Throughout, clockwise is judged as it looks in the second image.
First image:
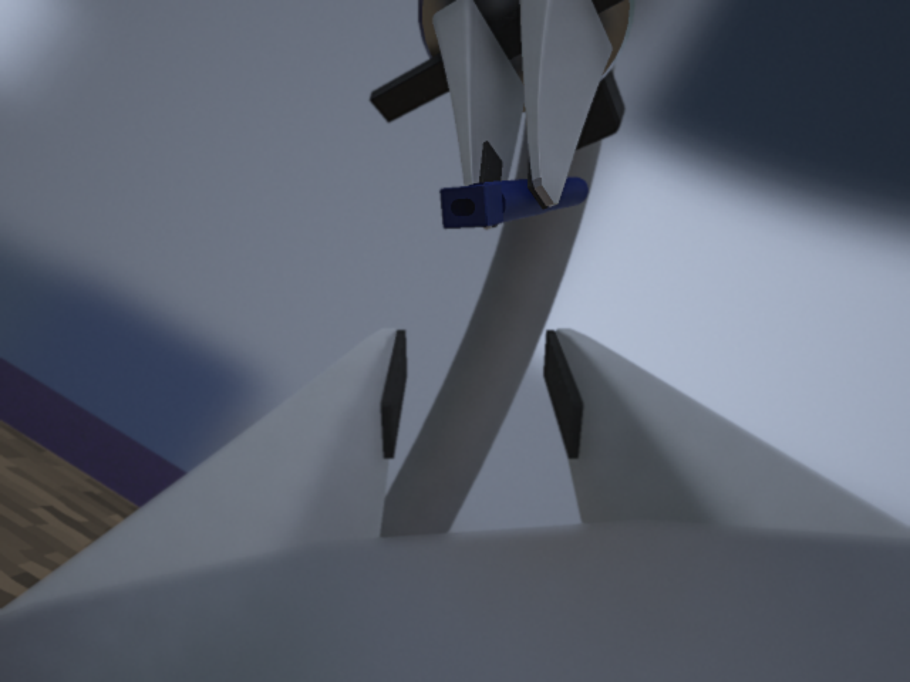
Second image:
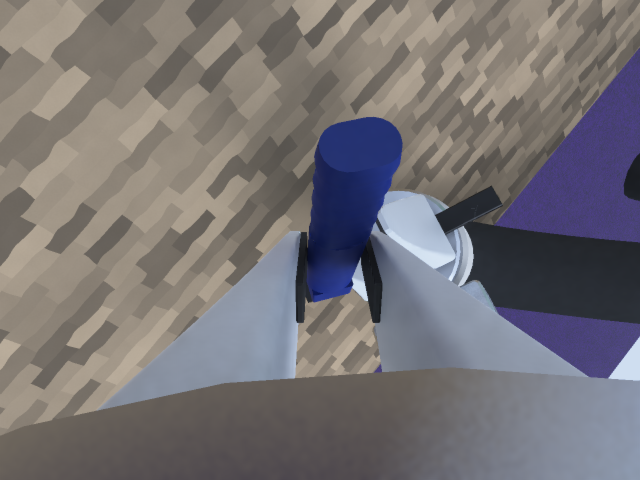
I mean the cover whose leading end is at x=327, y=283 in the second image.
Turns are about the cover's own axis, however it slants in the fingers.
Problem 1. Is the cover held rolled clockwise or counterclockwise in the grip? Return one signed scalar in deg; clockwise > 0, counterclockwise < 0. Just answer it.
-16

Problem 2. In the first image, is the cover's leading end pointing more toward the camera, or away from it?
toward

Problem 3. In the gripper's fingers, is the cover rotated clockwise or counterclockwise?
counterclockwise
